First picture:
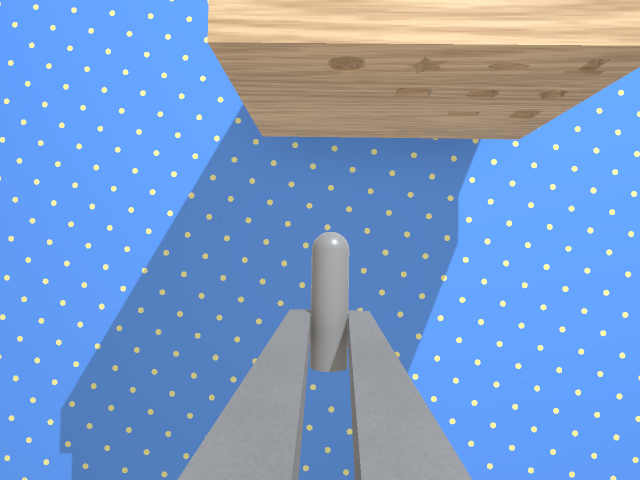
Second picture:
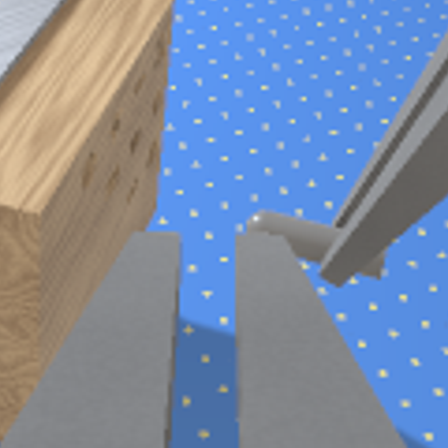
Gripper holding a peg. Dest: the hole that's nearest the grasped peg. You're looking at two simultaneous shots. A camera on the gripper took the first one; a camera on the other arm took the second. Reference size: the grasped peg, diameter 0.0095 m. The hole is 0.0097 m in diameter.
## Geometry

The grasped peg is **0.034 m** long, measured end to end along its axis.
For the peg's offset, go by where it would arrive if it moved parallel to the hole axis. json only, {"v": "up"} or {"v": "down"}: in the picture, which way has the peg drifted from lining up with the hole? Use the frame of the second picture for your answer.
{"v": "down"}
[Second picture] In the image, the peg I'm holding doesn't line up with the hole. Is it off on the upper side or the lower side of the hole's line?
lower
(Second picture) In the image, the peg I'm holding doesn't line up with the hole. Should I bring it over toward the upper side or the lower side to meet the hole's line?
upper
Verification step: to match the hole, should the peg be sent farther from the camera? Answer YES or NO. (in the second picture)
YES
